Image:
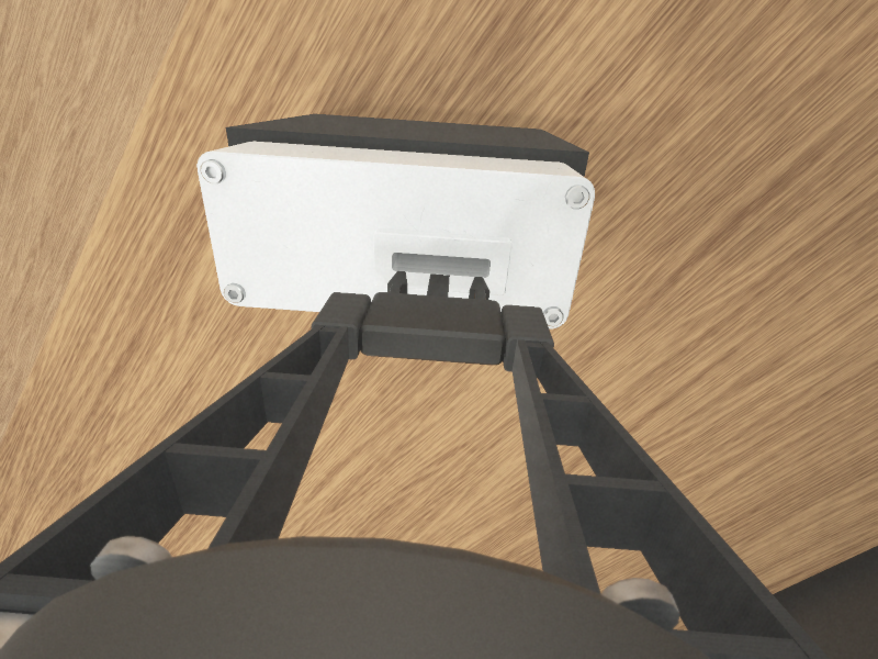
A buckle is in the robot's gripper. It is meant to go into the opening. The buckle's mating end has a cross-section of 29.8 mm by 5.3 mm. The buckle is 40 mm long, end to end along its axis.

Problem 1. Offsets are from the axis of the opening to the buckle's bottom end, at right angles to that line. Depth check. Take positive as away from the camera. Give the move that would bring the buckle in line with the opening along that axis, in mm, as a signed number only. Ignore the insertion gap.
-4.1
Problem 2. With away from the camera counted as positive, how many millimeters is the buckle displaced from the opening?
4.1 mm
